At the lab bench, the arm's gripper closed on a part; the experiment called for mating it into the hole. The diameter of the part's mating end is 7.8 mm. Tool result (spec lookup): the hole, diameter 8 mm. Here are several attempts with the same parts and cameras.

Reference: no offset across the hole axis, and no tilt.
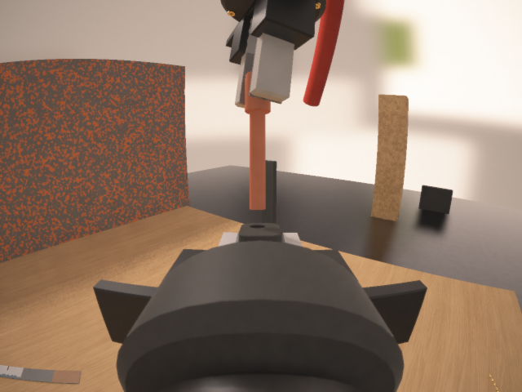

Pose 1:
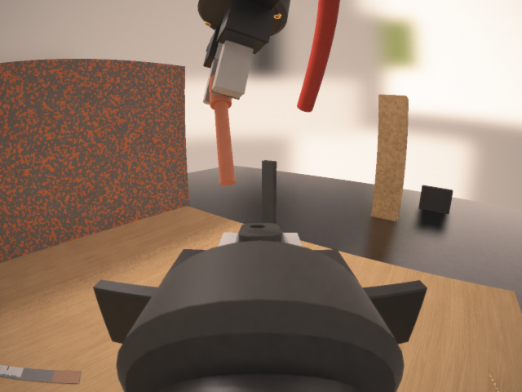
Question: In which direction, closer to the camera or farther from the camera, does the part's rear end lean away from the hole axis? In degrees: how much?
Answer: farther, 20 deg
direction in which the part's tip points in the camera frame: [0.13, 0.96, -0.25]

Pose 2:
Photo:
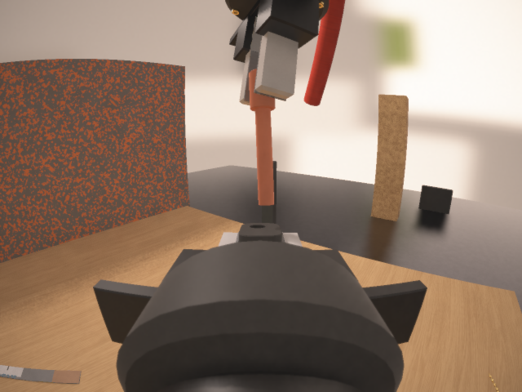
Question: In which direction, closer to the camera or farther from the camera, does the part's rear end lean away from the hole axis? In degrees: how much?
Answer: closer, 1 deg
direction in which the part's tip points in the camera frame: [0.04, 0.99, 0.09]

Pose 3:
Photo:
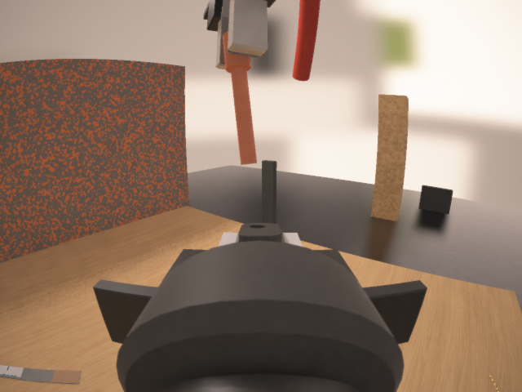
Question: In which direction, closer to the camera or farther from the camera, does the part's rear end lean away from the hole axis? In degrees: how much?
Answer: closer, 3 deg
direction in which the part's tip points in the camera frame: [0.11, 0.98, 0.13]

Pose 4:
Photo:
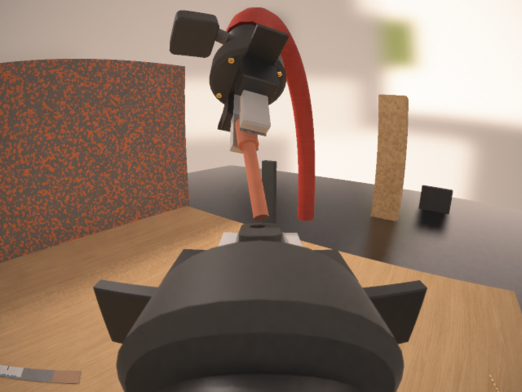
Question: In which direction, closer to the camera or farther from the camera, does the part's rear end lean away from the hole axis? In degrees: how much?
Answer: farther, 33 deg
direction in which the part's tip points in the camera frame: [0.16, 0.86, -0.48]

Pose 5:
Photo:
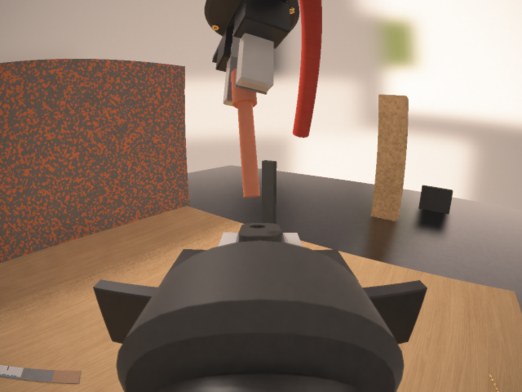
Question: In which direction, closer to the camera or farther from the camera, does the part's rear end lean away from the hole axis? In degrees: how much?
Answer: farther, 10 deg
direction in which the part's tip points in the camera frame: [0.08, 0.99, -0.10]

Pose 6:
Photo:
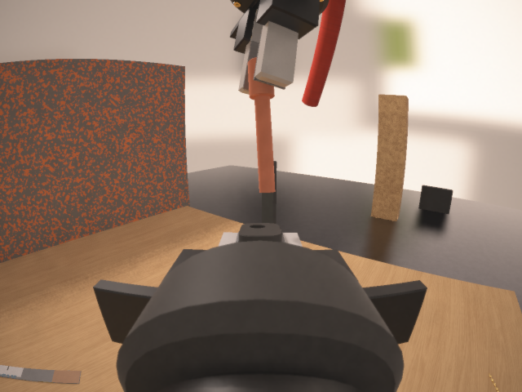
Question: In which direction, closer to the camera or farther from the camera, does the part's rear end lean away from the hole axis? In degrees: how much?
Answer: closer, 1 deg
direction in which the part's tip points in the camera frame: [0.05, 0.99, 0.10]

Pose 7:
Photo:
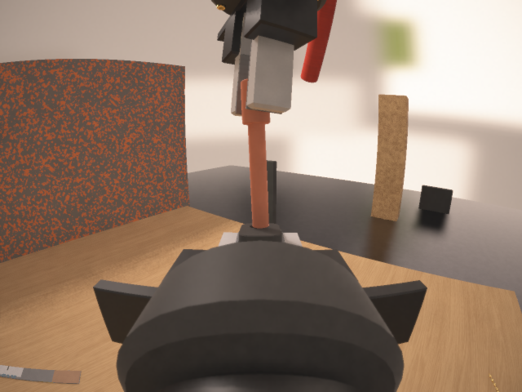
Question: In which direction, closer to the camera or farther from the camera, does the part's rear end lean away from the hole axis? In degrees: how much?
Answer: closer, 6 deg
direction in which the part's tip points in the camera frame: [0.04, 0.98, 0.19]
